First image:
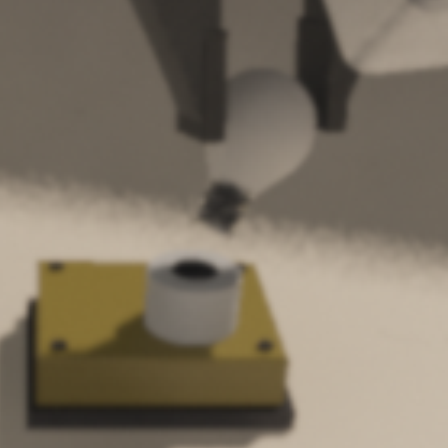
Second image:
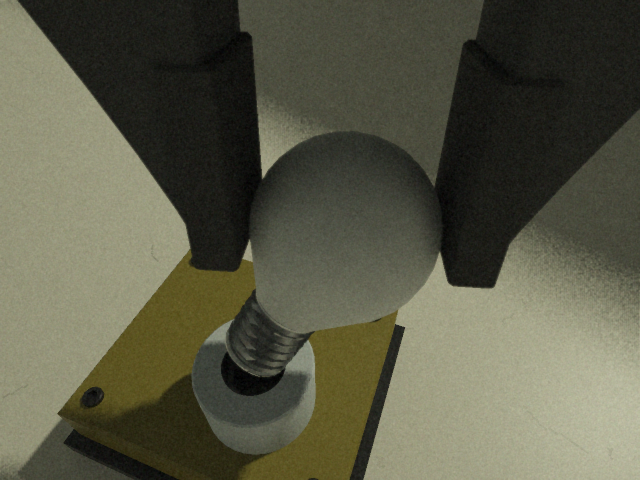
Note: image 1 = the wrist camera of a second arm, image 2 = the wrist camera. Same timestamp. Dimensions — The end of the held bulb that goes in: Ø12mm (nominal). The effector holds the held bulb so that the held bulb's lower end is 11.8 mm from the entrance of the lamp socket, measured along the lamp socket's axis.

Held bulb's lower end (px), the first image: [211, 230]
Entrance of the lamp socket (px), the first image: [194, 269]
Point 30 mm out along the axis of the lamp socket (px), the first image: [204, 155]
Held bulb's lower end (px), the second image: [255, 348]
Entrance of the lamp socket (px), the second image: [253, 364]
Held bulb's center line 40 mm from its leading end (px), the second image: [397, 157]
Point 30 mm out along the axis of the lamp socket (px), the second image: [230, 265]
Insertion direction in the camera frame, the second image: [-0.01, 0.69, 0.72]
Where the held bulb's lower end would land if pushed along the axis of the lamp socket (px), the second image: [262, 379]
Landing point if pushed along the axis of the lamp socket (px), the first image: [207, 273]

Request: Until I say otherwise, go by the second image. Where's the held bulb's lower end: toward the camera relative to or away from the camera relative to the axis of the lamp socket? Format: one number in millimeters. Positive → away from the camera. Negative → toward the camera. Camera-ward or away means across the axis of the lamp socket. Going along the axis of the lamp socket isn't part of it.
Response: -3.7

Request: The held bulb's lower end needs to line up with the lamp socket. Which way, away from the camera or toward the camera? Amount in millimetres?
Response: Away, 3.7 mm

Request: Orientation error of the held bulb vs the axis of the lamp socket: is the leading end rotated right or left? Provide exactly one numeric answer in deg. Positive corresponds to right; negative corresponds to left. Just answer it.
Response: -34.7

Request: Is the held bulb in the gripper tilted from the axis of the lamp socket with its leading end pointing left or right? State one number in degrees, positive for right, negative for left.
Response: -34.7

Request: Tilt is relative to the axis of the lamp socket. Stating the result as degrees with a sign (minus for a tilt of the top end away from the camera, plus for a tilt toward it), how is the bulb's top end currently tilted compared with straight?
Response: -4.2°
